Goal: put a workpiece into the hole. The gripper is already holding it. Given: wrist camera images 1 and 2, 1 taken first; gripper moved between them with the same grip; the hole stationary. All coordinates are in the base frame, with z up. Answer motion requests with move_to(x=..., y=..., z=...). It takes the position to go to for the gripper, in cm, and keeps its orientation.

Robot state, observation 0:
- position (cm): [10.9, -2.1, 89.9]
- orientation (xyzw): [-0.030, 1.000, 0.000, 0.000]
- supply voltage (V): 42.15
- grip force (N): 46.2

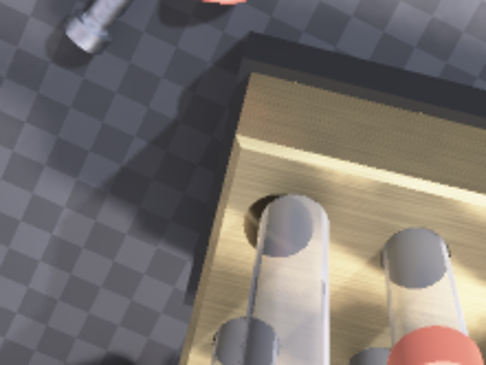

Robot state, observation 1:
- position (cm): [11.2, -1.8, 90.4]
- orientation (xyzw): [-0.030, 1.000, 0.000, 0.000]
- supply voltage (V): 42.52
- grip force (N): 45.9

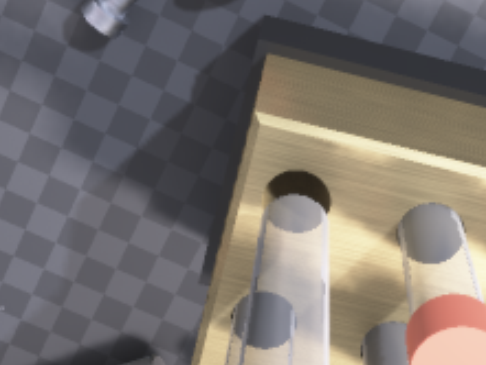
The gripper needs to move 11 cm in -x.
move_to(x=0.2, y=-1.8, z=90.4)
